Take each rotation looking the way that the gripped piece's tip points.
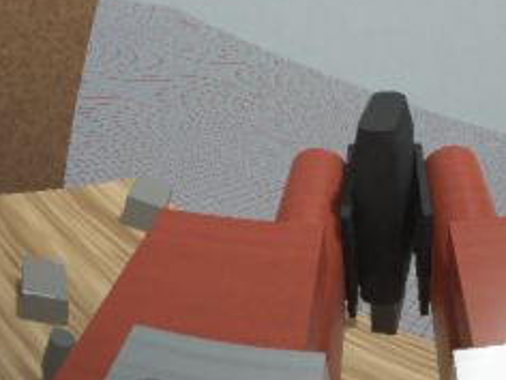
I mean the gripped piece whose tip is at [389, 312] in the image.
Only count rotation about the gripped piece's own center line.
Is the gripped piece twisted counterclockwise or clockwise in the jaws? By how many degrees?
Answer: clockwise, 11°
